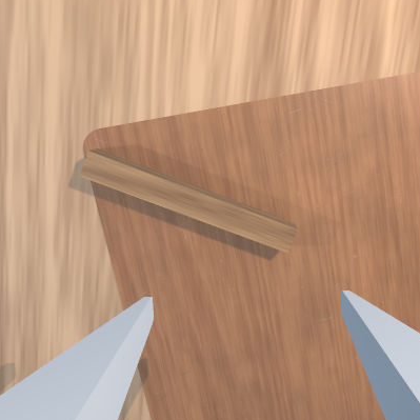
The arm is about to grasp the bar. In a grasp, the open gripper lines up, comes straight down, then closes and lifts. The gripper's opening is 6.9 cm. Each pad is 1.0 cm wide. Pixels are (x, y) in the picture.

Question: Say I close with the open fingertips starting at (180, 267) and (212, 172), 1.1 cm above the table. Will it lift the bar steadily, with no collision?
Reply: Yes.
